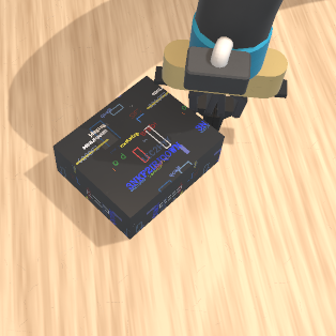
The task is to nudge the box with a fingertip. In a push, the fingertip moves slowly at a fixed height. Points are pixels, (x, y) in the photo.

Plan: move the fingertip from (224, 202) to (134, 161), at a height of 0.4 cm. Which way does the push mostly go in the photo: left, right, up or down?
left

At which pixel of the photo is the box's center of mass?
(138, 153)

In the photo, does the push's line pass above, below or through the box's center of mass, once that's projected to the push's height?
Through it

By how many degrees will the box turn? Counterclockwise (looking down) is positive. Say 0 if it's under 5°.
0
